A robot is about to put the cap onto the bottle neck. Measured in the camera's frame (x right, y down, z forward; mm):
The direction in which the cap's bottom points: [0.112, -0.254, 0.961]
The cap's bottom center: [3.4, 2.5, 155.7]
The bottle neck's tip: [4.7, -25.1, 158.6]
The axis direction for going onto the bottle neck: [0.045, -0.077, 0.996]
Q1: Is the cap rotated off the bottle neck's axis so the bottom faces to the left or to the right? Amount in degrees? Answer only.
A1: Right, 4°
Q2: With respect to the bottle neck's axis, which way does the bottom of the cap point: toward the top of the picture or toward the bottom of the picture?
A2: Up
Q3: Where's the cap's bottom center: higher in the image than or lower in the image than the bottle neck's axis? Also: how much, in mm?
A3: Lower, 27.3 mm
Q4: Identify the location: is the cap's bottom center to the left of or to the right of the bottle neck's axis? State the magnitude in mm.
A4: Left, 1.1 mm
